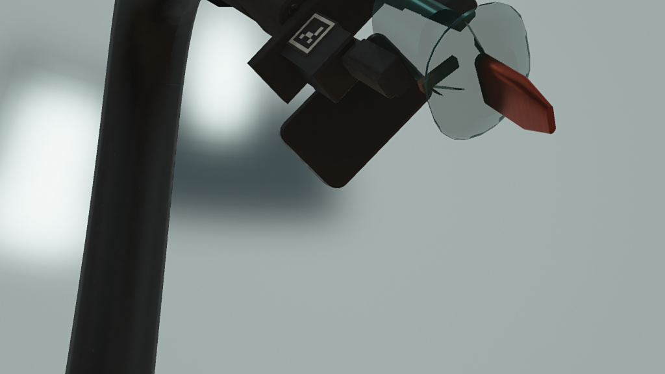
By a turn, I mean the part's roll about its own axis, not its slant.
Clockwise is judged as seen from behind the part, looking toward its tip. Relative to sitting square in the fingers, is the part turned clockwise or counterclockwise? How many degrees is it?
counterclockwise, 10.0 deg
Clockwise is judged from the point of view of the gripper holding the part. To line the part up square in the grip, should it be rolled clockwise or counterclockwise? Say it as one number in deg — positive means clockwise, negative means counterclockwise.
10.0
